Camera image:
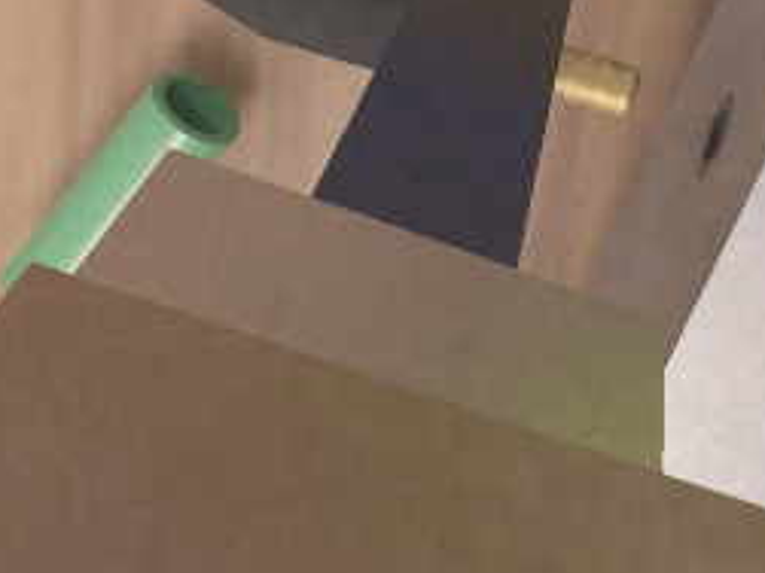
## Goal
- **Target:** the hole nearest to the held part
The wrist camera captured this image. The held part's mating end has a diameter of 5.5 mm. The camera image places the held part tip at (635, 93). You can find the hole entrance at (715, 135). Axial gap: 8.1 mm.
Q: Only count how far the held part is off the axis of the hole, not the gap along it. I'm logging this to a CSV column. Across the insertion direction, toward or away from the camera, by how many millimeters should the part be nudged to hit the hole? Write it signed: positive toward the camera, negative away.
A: 7.3
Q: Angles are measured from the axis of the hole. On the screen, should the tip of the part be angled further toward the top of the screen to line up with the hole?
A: No
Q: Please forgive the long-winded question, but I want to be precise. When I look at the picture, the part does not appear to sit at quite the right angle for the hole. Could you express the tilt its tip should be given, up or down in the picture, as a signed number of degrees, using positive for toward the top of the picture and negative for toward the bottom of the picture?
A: -3.5°
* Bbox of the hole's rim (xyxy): [704, 108, 726, 163]
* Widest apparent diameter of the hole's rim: 58 px
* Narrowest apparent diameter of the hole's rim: 12 px
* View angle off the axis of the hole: 78.2°
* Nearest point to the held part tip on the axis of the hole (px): (641, 108)
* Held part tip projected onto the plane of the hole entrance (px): (706, 119)
